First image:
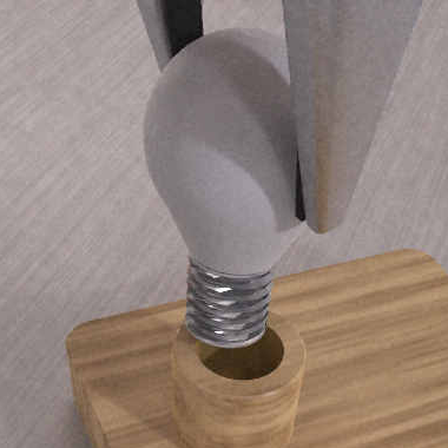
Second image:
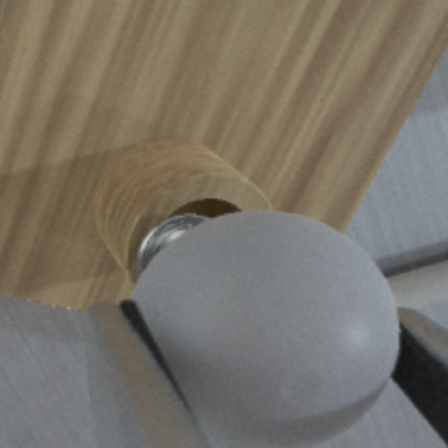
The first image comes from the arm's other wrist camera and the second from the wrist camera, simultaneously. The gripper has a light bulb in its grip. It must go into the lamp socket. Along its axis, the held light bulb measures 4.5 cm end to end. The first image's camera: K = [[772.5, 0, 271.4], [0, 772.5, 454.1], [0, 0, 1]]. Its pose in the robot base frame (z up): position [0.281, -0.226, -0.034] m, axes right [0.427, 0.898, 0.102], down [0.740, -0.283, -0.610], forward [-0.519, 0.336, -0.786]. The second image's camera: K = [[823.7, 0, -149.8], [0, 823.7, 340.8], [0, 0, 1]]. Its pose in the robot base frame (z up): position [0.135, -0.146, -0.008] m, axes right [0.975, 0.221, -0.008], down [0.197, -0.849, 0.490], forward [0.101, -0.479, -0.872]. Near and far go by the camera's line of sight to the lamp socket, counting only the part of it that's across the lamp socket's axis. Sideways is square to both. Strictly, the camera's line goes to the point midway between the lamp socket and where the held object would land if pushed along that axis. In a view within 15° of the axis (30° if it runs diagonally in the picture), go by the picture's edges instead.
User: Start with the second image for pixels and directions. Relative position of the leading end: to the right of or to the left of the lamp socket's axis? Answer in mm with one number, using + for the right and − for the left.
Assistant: -2.9
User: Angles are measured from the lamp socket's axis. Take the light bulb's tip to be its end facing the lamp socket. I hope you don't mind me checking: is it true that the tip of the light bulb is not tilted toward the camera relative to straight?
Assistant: Yes
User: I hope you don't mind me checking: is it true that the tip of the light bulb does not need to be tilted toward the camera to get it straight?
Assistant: No
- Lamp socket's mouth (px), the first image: (240,347)
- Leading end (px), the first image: (225,325)
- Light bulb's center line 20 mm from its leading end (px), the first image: (237,214)
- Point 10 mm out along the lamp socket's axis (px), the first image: (244,302)
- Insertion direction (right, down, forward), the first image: [-0.10, 0.61, 0.79]
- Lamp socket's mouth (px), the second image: (200,245)
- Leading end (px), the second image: (183,257)
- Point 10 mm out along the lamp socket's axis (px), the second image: (225,272)
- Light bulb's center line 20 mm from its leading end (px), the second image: (223,301)
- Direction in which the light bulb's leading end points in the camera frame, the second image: [0.11, -0.38, 0.92]
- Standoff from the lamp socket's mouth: 2.7 mm
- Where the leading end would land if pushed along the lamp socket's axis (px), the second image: (177,250)
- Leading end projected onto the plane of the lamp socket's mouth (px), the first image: (224,337)
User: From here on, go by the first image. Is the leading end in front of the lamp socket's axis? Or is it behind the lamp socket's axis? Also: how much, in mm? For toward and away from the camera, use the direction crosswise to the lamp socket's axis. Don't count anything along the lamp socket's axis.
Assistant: Behind, 2.1 mm
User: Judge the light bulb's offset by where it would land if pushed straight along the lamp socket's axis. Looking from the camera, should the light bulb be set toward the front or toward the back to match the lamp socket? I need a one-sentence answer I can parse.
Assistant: It should be set toward the front.
